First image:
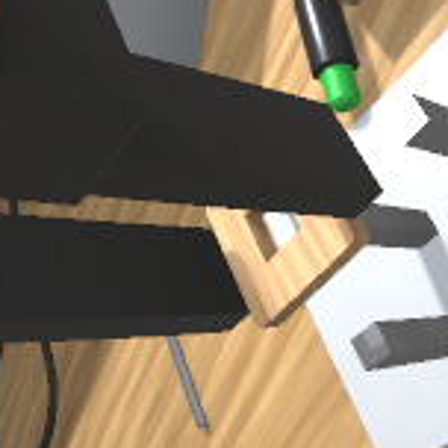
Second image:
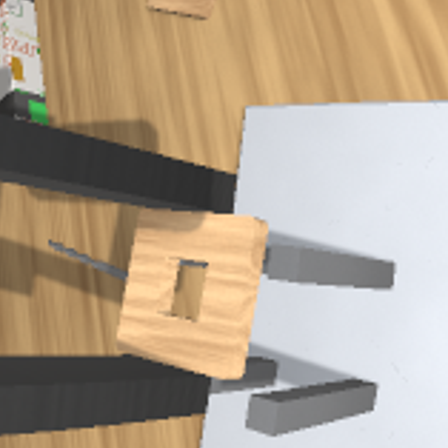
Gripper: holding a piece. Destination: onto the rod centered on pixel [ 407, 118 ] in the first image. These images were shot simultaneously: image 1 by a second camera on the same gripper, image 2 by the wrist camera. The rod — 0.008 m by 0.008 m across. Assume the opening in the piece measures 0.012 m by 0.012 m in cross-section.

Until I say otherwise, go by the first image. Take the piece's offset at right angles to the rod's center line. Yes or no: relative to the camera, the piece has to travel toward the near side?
Yes
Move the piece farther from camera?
No
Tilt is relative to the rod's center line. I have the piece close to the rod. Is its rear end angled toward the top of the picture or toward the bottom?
Bottom
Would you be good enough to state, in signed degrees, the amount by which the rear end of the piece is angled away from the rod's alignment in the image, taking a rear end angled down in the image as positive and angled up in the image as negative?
+3°
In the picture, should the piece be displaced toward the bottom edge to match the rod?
No
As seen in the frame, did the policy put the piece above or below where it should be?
Below
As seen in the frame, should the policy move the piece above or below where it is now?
Above
